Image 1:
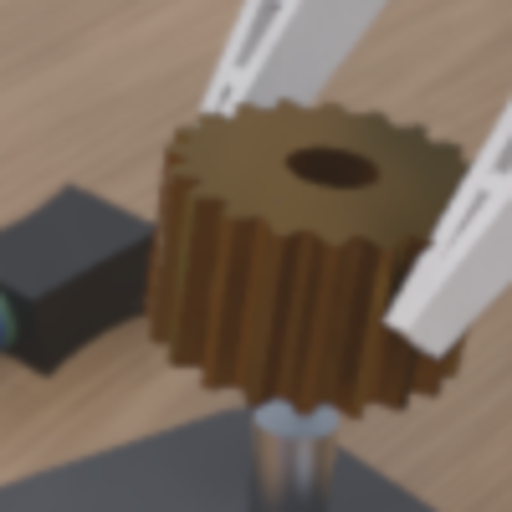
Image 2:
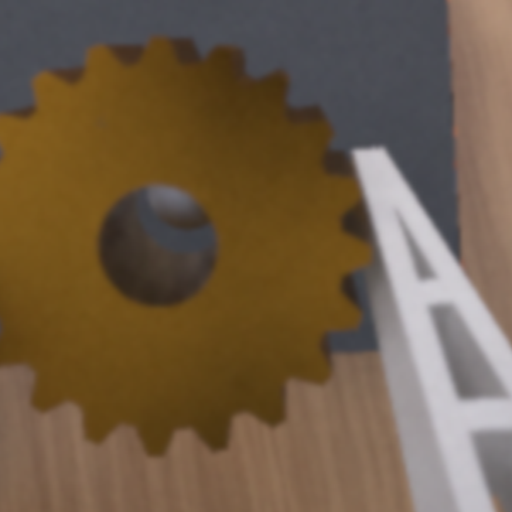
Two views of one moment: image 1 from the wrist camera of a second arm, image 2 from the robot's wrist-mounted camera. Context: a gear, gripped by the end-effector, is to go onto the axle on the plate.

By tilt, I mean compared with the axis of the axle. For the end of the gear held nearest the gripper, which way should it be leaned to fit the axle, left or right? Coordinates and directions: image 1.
left
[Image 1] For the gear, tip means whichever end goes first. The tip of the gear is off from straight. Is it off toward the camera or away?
away
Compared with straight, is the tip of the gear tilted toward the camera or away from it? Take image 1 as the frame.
The tip is tilted 3° away from the camera.
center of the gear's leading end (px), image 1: (304, 332)
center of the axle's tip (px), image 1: (296, 417)
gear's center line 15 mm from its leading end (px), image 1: (323, 219)
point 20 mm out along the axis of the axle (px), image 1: (312, 268)
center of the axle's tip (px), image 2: (187, 189)
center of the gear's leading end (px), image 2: (184, 205)
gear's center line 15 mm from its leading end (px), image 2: (167, 231)
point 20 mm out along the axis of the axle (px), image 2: (180, 218)
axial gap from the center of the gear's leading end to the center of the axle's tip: 11.6 mm
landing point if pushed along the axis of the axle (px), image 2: (188, 189)
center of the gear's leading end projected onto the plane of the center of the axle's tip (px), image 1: (296, 417)
